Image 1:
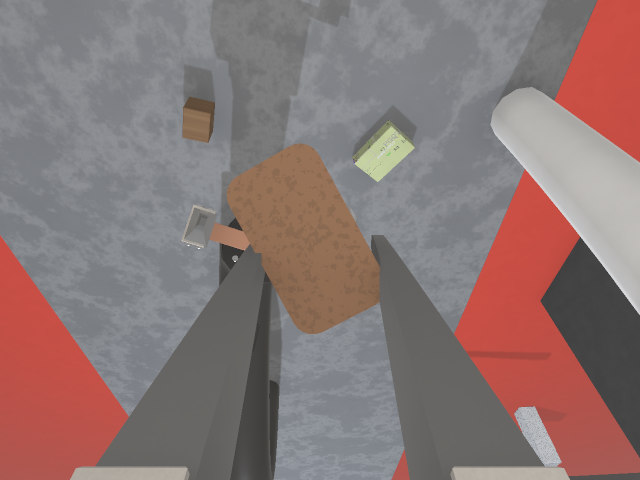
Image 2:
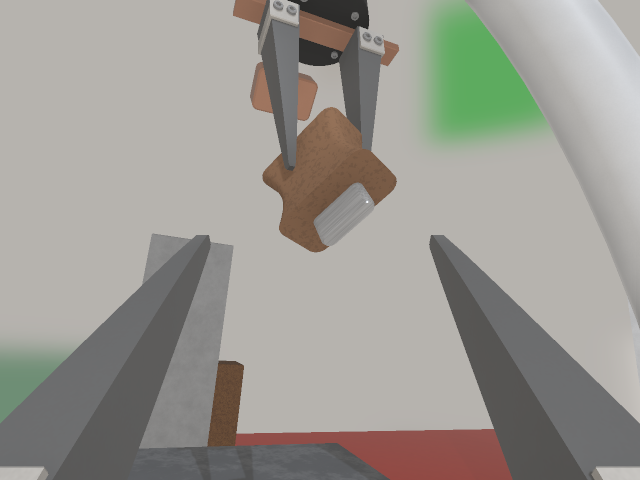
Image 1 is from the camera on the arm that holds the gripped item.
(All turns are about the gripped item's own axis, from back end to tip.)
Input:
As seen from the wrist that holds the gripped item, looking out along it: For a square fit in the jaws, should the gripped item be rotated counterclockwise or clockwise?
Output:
Clockwise
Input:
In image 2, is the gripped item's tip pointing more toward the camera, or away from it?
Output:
Toward
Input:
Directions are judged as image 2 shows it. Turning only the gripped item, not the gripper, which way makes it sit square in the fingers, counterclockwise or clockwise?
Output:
Counterclockwise
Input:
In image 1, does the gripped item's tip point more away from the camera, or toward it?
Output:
Away
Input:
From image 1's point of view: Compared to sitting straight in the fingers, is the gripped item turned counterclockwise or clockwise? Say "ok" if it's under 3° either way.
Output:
Counterclockwise
